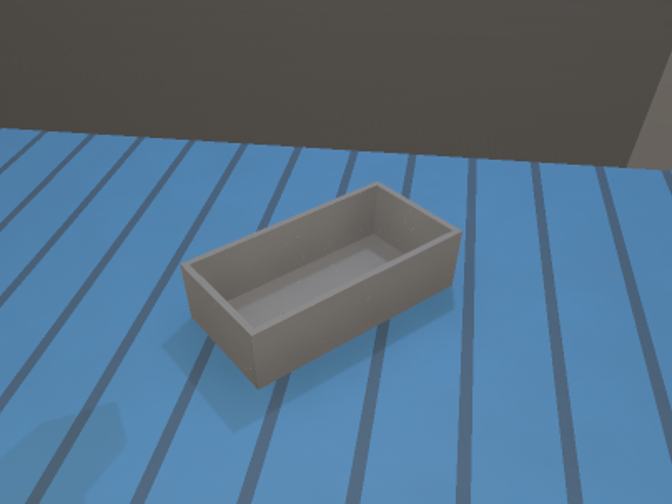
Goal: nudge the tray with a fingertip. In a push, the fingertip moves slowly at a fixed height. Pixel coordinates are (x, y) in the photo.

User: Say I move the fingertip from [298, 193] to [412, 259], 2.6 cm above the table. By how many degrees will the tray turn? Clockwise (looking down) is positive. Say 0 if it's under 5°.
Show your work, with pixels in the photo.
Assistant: In the photo, it goes mostly right.
The center of mass is at [323, 282]. Projected to the push's height, it's at [323, 266].
The push's line passes above the center of mass.
Pushing right, above the center of mass, turns it clockwise.
Answer: 44
